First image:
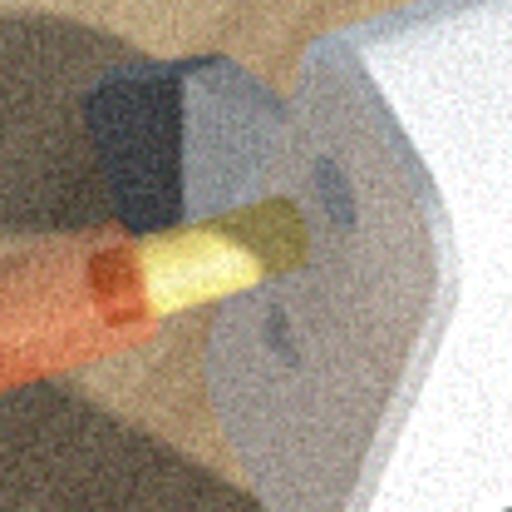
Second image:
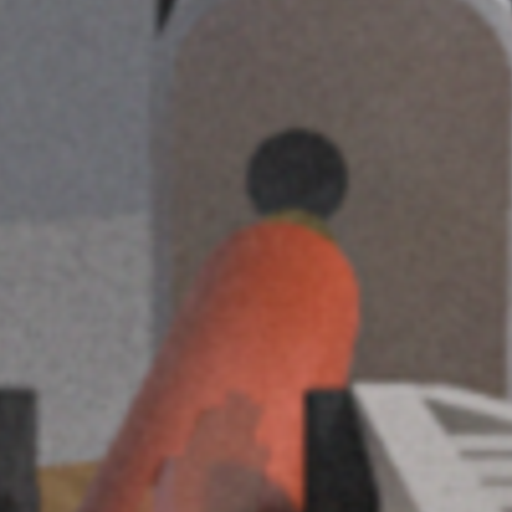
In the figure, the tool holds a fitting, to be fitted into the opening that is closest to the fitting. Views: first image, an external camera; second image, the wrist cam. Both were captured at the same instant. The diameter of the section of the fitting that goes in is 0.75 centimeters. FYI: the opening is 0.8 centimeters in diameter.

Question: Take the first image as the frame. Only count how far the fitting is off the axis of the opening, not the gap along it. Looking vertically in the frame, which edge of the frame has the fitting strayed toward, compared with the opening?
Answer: The bottom edge

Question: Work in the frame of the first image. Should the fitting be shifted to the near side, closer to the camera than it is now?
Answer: Yes

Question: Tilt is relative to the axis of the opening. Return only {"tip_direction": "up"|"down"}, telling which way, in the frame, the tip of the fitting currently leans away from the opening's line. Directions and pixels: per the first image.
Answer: {"tip_direction": "down"}

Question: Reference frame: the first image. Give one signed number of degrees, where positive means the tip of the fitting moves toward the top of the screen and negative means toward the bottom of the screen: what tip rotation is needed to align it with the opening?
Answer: 3

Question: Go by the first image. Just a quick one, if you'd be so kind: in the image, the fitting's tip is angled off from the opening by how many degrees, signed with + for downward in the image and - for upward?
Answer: +3°
